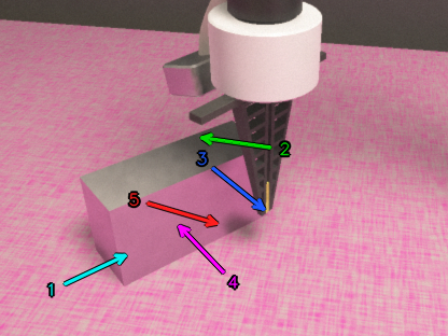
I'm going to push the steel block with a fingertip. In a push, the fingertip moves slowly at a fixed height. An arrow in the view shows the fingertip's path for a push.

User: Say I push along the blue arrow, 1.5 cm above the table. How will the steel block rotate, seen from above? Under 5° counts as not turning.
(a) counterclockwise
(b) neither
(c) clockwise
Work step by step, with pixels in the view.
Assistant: The push goes from (213, 168) to (263, 208).
In the view, it goes mostly right.
The center of mass is at (182, 197). Projected to the push's height, it's at (184, 217).
The push's line passes above the center of mass.
Pushing right, above the center of mass, turns it clockwise.
Answer: c
